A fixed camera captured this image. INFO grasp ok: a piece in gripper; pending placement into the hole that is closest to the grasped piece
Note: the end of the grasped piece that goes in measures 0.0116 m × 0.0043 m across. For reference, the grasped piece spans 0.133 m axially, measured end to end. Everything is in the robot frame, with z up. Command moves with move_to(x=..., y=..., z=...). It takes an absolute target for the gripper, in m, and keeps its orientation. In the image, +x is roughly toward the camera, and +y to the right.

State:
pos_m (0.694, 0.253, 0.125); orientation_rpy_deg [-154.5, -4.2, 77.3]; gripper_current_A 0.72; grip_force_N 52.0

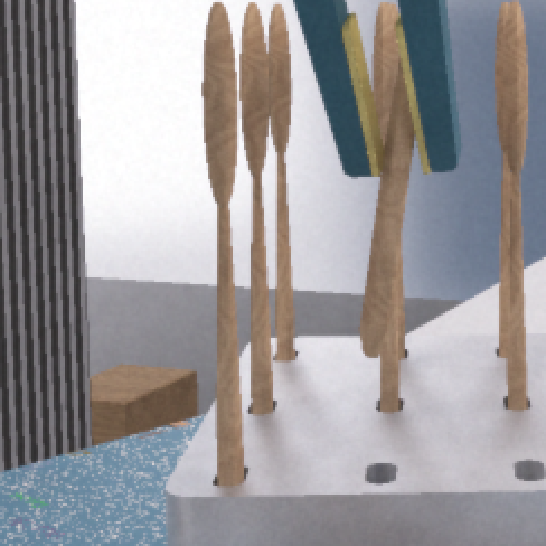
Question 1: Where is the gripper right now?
(0.694, 0.253, 0.125)
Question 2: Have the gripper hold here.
move_to(x=0.694, y=0.253, z=0.125)
